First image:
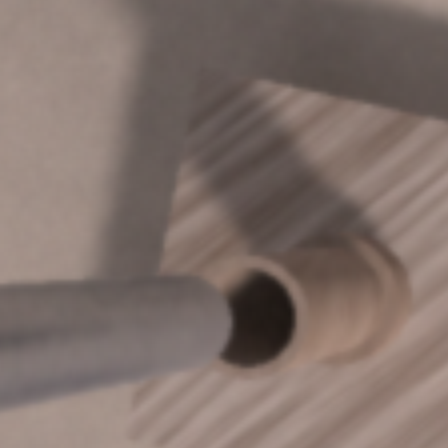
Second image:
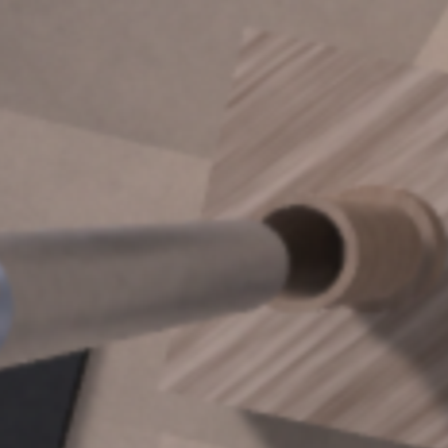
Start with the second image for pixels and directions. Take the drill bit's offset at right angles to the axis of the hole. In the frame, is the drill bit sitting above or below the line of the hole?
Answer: Below

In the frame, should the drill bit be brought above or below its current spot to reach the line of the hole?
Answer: Above

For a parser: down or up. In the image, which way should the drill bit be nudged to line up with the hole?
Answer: up

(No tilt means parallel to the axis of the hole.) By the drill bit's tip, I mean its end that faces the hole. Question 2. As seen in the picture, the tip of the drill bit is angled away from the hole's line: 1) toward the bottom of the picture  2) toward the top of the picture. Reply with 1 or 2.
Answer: 2

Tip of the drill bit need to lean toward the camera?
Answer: No

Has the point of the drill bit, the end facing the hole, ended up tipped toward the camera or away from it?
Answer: Toward the camera
